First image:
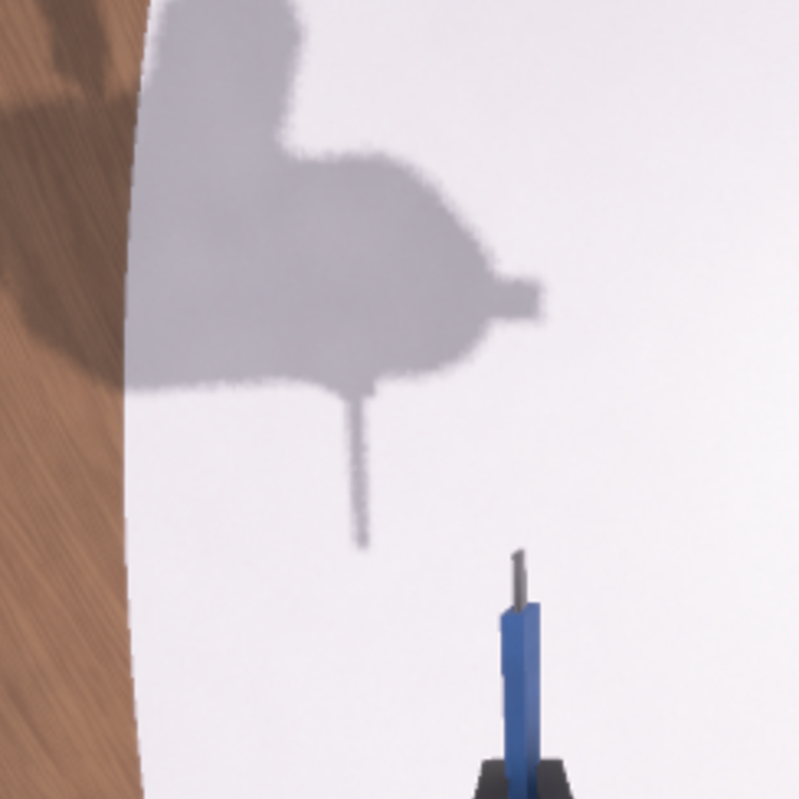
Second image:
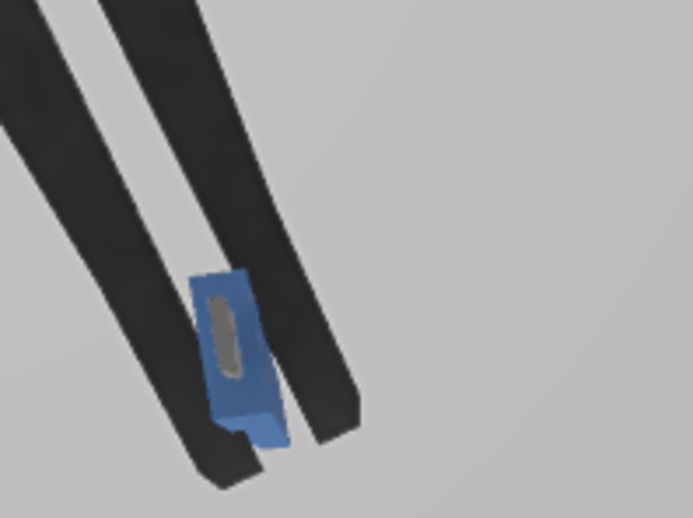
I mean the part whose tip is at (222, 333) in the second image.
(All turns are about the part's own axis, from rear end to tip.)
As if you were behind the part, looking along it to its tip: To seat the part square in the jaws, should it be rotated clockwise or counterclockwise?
Clockwise
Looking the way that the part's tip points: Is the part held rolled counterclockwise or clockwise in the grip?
Counterclockwise
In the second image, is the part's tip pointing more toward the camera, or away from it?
Toward
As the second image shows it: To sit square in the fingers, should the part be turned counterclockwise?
Yes
